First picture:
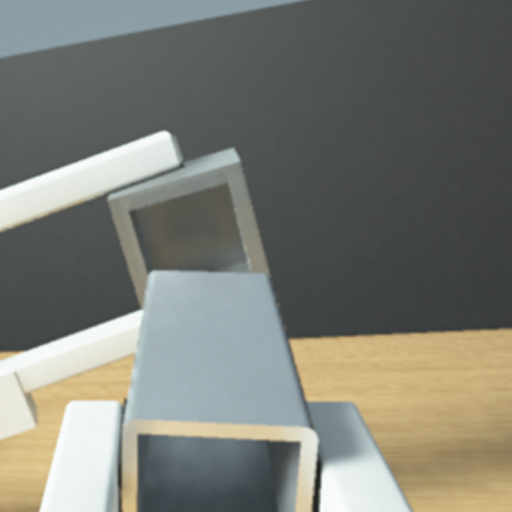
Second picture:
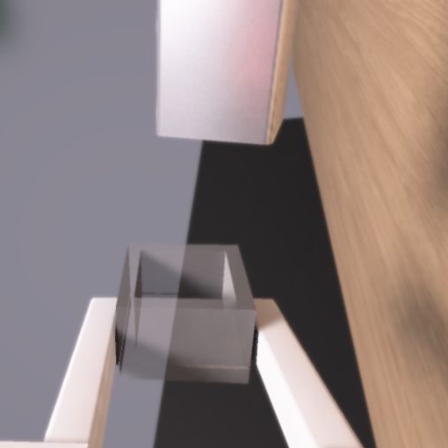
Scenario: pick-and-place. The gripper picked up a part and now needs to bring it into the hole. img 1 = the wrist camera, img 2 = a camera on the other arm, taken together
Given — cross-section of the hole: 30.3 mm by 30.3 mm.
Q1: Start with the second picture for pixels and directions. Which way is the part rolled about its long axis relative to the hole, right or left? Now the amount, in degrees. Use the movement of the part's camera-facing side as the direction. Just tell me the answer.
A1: 17° left
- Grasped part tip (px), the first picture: [207, 329]
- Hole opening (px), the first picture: [191, 245]
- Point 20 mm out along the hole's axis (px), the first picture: [192, 262]
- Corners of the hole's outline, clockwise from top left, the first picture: [128, 211], [227, 182], [253, 278], [156, 304]
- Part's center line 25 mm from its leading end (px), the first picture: [209, 371]
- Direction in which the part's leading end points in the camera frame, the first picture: [0.11, -0.33, 0.94]
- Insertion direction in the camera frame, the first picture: [0.09, -0.31, 0.95]
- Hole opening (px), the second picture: [183, 272]
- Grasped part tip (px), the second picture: [222, 126]
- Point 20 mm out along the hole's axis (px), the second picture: [184, 216]
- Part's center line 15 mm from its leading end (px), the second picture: [226, 69]
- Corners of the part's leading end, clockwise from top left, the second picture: [154, 135], [185, 112], [283, 118], [271, 145]
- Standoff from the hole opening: 47.5 mm
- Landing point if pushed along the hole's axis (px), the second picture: [214, 272]
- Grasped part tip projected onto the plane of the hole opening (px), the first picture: [201, 275]
